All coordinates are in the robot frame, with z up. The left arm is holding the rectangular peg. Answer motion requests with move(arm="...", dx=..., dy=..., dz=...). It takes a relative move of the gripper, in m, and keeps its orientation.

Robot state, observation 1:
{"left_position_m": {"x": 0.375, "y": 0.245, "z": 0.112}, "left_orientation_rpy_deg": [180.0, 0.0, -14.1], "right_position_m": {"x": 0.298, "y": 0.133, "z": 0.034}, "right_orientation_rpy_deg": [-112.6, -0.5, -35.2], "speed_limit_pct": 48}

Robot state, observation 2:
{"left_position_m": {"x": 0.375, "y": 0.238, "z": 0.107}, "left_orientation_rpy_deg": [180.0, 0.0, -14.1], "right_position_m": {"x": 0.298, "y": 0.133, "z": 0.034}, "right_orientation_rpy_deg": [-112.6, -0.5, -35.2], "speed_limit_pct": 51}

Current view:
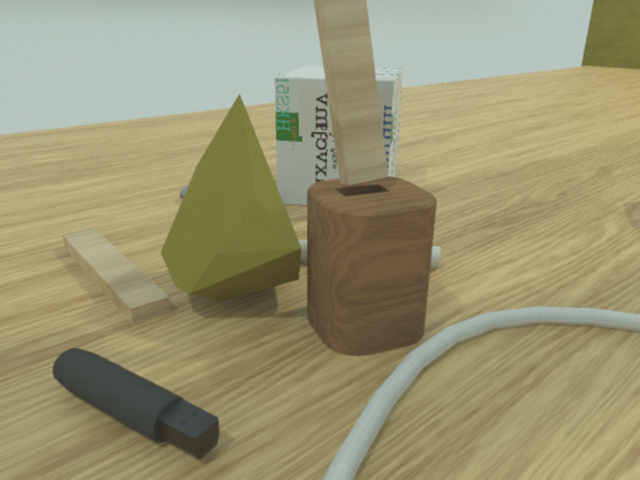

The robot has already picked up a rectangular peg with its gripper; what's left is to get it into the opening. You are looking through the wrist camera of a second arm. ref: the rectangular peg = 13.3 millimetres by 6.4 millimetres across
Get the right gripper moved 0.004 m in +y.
move(arm="right", dx=0.000, dy=0.004, dz=0.000)
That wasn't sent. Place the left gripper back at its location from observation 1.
move(arm="left", dx=0.000, dy=0.007, dz=0.005)
